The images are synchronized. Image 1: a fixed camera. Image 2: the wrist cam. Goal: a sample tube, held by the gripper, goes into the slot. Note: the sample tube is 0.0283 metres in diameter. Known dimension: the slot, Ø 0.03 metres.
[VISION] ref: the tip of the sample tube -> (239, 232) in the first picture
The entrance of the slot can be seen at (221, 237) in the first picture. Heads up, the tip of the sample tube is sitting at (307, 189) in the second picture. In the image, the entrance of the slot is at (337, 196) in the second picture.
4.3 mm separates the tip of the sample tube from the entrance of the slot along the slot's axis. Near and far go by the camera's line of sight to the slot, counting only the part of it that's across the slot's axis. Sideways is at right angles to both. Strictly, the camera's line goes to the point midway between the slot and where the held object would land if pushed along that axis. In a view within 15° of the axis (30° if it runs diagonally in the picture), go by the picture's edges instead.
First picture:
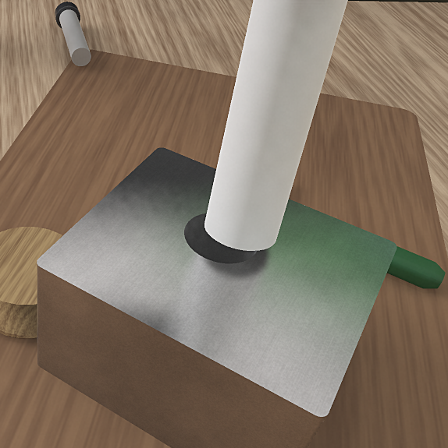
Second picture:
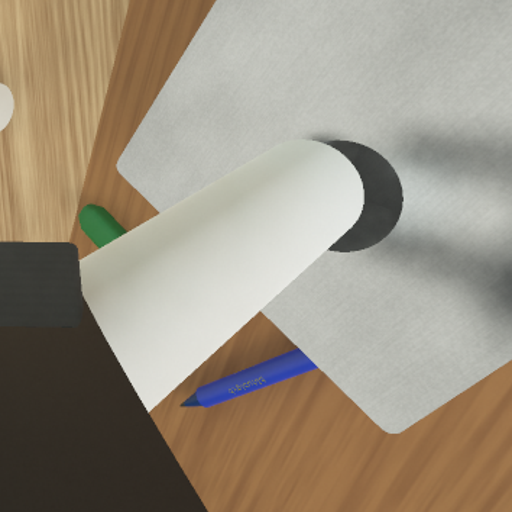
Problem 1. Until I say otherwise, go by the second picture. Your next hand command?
Swing the sample tube's tail end 8° up in the image and 7° closer to the camera, pivoting on its tip. Move the sample tube 4.7 mm down in the image and 4.4 mm closer to the camera. Then slide it straight in.
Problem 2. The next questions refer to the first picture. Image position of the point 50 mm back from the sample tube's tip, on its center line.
(270, 113)
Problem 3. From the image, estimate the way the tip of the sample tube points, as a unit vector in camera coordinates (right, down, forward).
[-0.09, 0.84, 0.53]
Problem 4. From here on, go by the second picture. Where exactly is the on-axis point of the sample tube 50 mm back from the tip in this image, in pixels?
(206, 262)
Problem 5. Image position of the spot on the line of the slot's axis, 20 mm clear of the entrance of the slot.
(307, 209)
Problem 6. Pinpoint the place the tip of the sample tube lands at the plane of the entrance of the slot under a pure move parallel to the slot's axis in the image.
(313, 187)
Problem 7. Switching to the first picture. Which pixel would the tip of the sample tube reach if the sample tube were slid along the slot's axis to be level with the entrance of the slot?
(237, 240)
